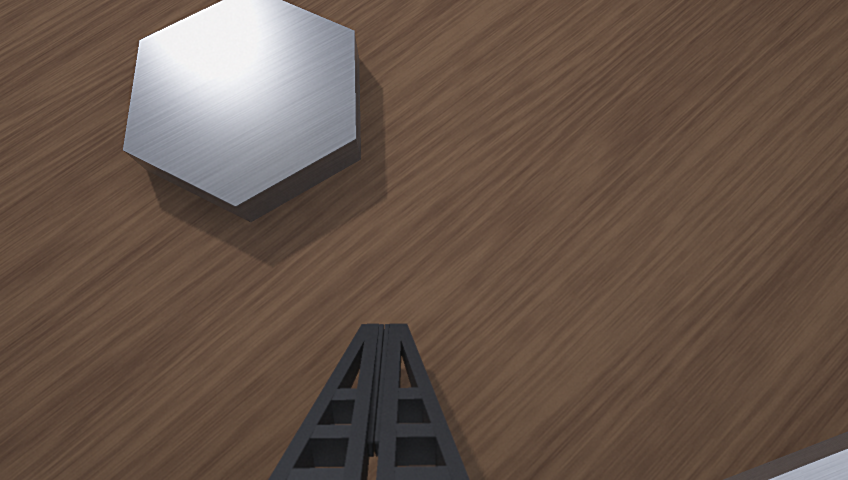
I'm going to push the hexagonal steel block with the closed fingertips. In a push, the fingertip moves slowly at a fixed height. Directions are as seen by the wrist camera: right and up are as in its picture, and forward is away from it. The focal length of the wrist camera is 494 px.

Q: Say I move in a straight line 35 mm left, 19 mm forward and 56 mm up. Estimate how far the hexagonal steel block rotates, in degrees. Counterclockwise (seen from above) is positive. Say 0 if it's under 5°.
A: 0
